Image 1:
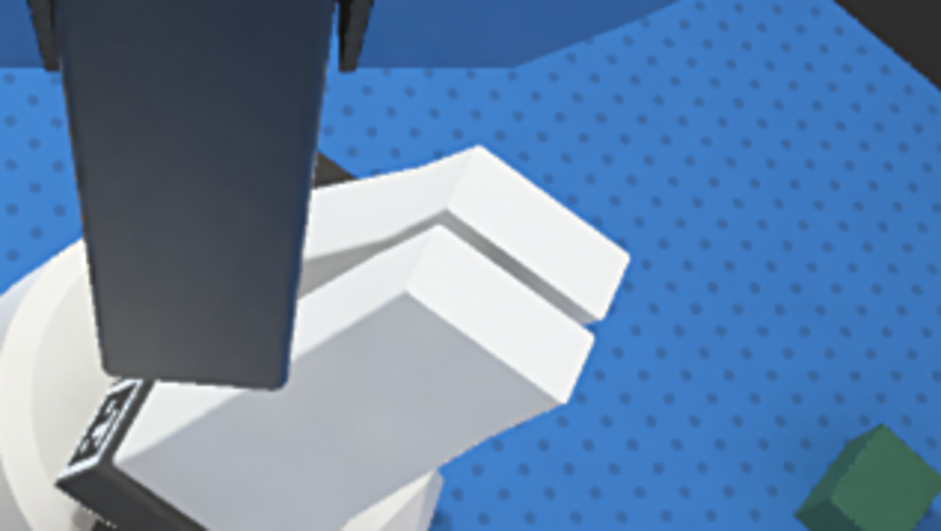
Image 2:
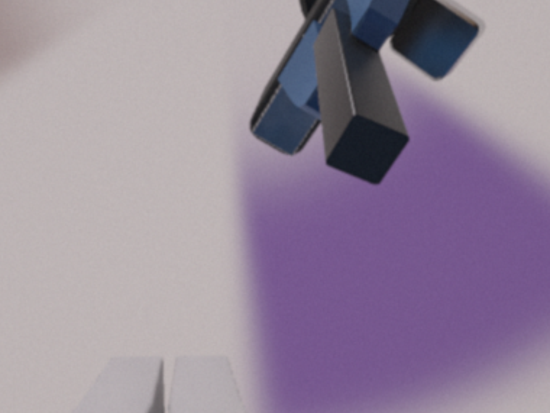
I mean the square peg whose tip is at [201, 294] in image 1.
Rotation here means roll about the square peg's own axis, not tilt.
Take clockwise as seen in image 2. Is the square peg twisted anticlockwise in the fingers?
Yes
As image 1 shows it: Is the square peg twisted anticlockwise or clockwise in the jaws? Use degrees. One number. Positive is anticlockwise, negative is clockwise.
-4.9
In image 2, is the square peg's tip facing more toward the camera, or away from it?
Toward
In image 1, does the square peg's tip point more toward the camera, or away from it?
Away
